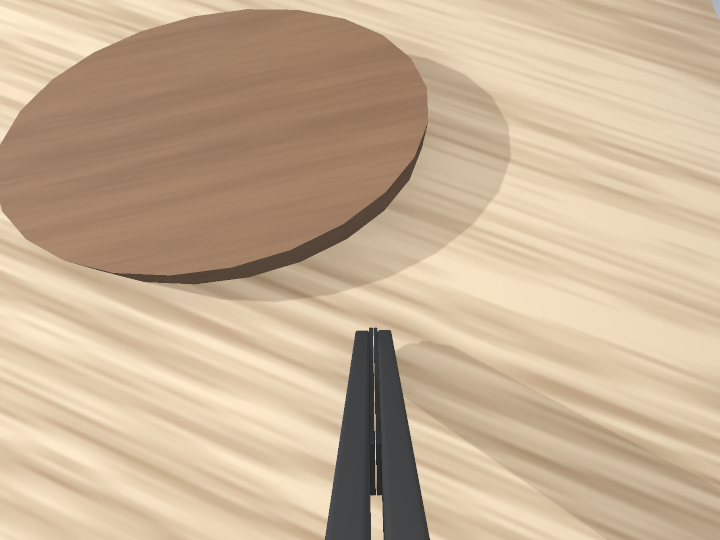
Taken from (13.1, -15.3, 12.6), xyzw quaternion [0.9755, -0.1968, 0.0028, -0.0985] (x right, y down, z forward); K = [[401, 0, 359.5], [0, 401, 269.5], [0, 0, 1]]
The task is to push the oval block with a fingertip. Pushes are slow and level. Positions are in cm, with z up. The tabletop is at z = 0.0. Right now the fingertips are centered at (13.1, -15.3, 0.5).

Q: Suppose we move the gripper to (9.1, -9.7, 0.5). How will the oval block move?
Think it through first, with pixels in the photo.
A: The push goes from (373, 348) to (190, 232).
In the photo, it goes mostly left.
The center of mass is at (221, 146). Projected to the push's height, it's at (224, 150).
The push's line passes below the center of mass.
Pushing left, below the center of mass, turns it clockwise.
Answer: It slides, and turns clockwise by about 20° (seen from above).
